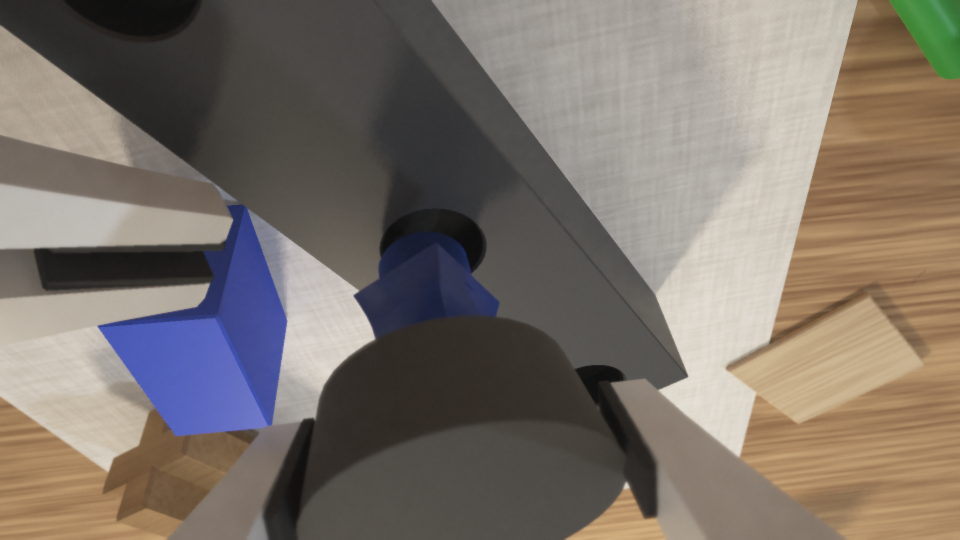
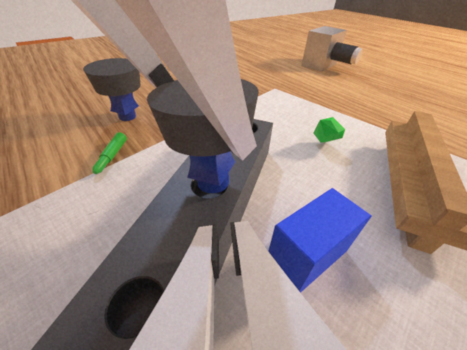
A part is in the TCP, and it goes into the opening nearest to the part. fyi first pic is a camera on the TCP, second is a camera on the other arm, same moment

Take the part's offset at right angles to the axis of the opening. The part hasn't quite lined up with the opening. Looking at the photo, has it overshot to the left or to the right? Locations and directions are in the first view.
It has overshot to the left.
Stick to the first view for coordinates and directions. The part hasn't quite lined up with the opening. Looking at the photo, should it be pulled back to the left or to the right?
It should be pulled back to the right.
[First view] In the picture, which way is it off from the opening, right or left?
left
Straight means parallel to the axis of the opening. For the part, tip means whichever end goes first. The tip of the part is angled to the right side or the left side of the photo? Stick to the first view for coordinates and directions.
It is angled to the left side.
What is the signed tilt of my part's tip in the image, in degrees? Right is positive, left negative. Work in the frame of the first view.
-5°
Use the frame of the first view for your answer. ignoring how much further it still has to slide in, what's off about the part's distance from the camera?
it's too far
